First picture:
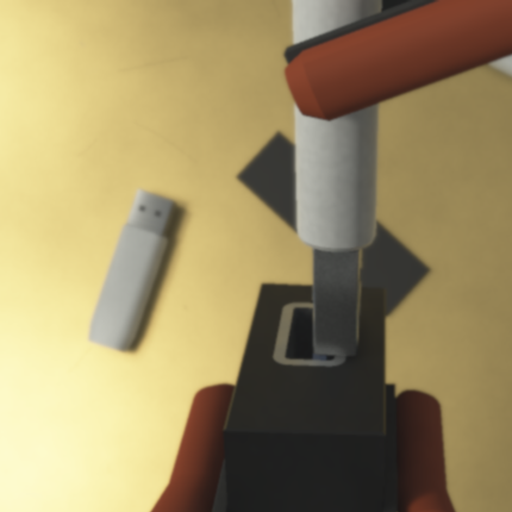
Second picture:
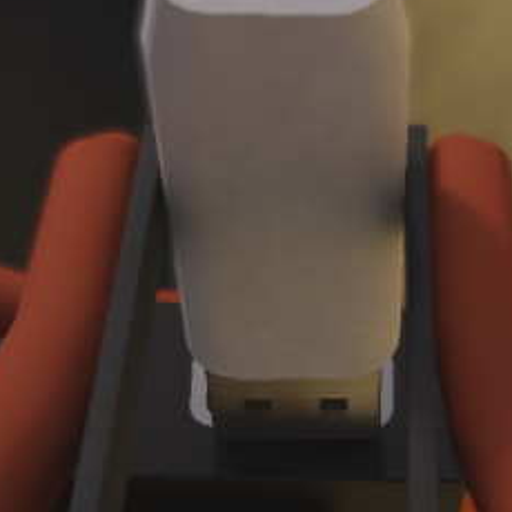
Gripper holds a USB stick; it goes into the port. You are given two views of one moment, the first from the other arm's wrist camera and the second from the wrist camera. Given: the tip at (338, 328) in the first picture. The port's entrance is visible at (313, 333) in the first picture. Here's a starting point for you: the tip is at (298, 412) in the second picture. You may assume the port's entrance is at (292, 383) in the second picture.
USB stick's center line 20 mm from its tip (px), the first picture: (338, 145)
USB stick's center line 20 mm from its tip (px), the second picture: (290, 272)
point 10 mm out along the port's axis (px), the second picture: (295, 317)
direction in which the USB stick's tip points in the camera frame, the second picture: [-0.08, 0.55, 0.83]
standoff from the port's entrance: 0 mm
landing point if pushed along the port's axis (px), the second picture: (298, 415)
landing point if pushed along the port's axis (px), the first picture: (338, 332)
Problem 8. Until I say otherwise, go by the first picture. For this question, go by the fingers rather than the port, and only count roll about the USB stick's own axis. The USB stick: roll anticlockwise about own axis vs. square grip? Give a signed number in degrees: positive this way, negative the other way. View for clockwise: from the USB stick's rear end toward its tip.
0
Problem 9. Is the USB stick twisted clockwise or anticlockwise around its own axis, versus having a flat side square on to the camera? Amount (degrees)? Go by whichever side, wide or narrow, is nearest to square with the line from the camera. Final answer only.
2° clockwise
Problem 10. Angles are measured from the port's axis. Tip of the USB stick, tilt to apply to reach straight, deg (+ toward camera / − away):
3°
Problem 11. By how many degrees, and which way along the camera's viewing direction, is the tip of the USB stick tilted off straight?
3° away from the camera
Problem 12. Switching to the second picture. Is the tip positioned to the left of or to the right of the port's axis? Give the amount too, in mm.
0 mm
